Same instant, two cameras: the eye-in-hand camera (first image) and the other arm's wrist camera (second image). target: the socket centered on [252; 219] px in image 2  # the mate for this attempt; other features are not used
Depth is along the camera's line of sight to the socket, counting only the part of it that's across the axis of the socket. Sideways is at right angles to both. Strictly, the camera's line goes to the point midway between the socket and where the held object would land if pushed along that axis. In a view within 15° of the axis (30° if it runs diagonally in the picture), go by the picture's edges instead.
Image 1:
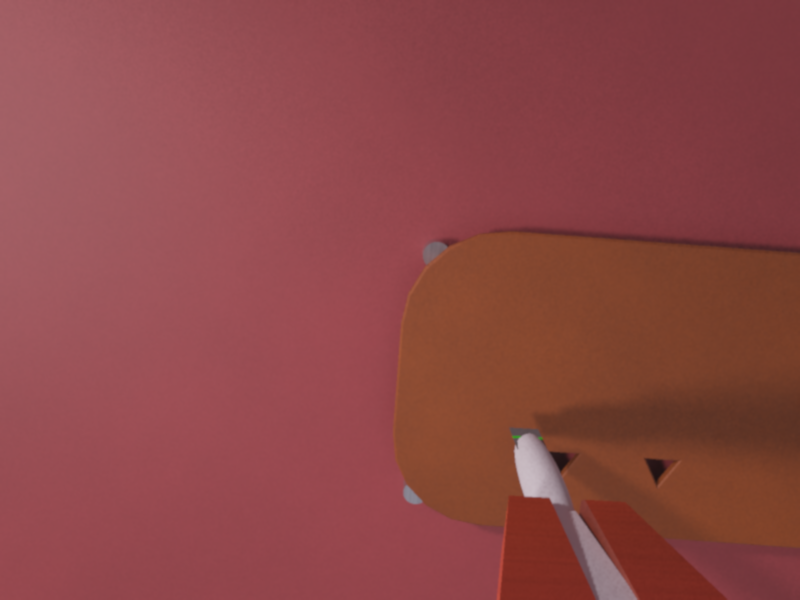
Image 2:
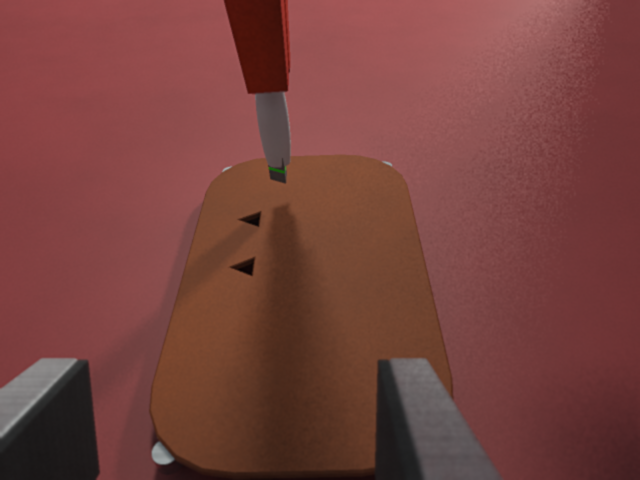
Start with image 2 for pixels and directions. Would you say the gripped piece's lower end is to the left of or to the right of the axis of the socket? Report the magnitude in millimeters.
Right, 9.0 mm

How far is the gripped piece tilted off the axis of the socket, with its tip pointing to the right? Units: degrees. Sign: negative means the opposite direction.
2

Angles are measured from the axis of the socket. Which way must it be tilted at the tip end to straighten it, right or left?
left

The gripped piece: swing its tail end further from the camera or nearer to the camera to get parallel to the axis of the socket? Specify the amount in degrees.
Further, 1°

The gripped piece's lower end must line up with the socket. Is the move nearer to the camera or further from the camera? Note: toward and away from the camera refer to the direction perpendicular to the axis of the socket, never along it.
Nearer

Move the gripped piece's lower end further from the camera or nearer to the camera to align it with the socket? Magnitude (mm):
Nearer, 8.5 mm

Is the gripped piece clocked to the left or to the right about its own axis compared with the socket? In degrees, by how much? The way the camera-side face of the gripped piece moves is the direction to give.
0°

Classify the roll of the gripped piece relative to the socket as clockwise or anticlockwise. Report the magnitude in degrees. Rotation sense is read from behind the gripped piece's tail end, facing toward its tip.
0°
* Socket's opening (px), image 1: (561, 462)
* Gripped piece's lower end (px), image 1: (522, 435)
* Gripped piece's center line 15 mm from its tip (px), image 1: (539, 478)
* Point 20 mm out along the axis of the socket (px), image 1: (588, 518)
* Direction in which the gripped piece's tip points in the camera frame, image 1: [-0.02, -0.27, 0.96]
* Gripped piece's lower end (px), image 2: (281, 178)
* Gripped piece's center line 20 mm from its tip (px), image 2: (272, 113)
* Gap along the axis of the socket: 6.3 mm
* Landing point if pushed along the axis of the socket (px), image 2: (283, 197)
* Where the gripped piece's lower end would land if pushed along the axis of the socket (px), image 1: (516, 421)
